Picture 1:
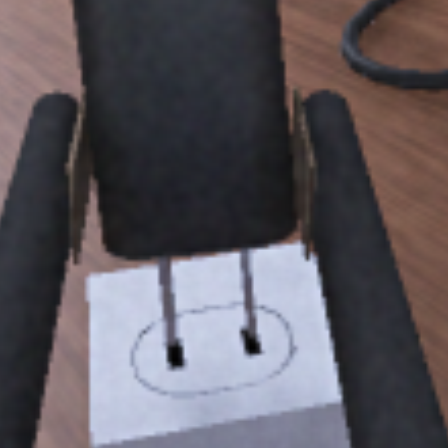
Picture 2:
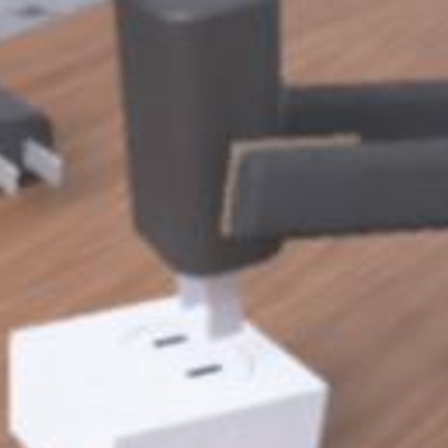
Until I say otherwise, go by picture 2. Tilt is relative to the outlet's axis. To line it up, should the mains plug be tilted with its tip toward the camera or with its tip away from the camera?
Tilt it 4.4° with its tip toward the camera.
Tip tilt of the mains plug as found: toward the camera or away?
As found, the tip is tilted 4.4° away from the camera.
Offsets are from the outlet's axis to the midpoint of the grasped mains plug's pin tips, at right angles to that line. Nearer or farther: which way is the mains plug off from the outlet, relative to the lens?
Farther
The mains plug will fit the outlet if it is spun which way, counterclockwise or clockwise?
counterclockwise
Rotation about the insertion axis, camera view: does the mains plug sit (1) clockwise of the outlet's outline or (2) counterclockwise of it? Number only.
1
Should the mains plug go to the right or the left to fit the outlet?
It should go to the left.
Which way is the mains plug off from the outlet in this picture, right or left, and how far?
Right, 3.7 mm
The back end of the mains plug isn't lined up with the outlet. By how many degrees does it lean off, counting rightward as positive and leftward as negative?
-7.7°
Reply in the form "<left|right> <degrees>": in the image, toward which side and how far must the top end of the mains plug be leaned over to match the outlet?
right 7.7
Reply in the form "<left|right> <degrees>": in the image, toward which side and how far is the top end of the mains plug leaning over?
left 7.7
